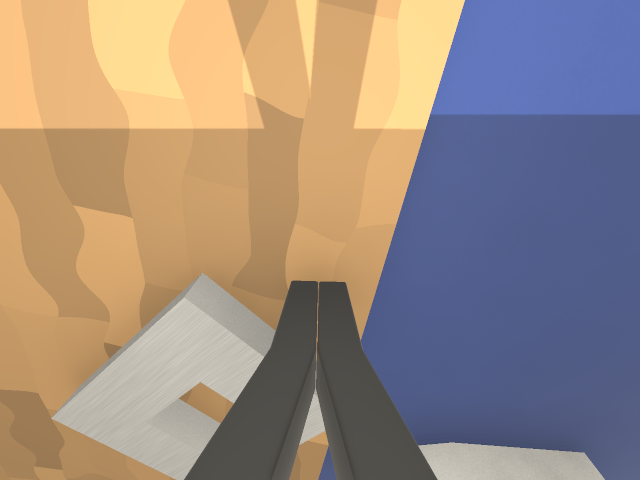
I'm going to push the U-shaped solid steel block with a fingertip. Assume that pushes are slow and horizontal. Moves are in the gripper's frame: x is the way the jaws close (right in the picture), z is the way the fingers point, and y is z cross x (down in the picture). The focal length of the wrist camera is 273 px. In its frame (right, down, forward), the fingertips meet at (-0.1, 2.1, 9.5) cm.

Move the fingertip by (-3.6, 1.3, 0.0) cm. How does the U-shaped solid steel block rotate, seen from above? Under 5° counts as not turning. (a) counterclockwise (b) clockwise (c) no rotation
a

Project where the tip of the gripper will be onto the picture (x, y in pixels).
(219, 326)

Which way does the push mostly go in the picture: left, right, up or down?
left
